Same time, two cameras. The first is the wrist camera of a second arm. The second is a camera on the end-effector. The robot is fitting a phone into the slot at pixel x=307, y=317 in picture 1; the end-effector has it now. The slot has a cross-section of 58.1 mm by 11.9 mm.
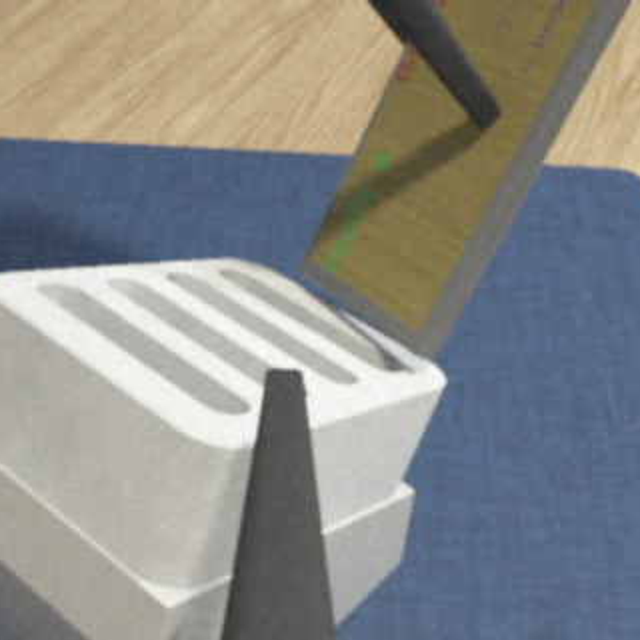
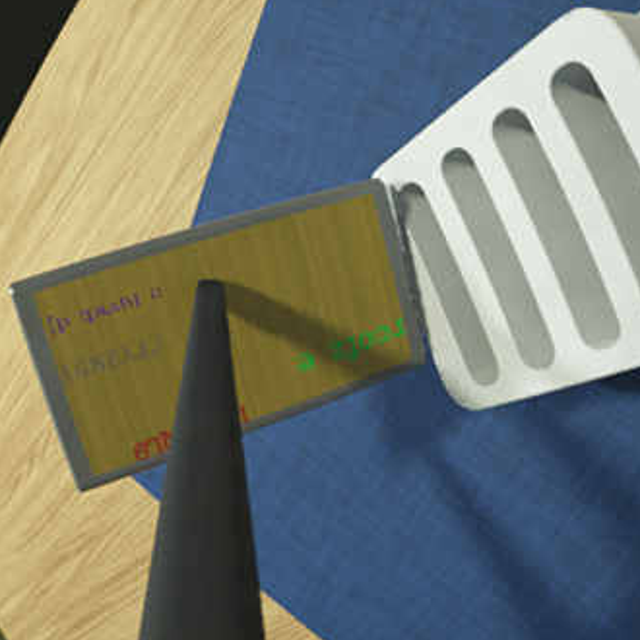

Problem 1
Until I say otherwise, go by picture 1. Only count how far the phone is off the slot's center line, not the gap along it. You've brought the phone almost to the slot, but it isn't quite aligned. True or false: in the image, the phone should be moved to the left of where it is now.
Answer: True

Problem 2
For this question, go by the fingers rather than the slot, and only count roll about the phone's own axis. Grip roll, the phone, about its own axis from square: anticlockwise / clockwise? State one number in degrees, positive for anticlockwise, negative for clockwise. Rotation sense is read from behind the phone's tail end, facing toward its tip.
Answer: 29

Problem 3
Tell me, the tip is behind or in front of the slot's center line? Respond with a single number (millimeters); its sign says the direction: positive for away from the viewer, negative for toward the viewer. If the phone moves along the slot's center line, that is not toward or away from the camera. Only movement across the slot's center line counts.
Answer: 6

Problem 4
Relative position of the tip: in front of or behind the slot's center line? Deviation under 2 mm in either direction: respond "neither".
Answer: behind

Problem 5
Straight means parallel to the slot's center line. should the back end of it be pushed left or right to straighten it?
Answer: left

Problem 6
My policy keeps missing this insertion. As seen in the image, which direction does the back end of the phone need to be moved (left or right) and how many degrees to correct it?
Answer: Left, 6 degrees

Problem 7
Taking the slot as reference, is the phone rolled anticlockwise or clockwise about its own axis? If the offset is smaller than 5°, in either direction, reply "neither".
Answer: clockwise

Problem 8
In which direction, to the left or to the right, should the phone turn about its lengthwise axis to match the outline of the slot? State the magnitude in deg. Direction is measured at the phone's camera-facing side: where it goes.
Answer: 17° right

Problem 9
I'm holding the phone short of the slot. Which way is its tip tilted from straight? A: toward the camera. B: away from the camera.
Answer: A

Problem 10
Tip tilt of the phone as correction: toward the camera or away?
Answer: As correction, the tip should be tilted 9° away from the camera.

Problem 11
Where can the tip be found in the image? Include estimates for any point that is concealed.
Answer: (360, 314)

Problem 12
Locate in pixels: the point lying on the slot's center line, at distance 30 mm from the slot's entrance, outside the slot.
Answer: (348, 204)

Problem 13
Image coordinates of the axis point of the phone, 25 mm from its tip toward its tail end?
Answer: (406, 224)

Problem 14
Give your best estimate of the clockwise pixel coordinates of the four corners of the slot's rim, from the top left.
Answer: (210, 269), (239, 267), (409, 368), (385, 375)

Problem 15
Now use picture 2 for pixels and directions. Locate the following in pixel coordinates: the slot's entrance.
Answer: (447, 283)

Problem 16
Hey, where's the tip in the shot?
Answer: (401, 272)

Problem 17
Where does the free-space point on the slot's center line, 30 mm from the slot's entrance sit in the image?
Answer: (363, 313)

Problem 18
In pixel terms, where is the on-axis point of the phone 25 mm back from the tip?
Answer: (322, 298)

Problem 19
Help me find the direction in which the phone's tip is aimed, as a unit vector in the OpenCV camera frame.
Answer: [0.92, -0.31, 0.22]

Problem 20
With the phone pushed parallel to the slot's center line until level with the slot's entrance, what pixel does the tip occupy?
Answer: (411, 269)

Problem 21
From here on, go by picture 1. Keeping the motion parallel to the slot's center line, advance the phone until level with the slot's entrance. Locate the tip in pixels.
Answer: (355, 328)
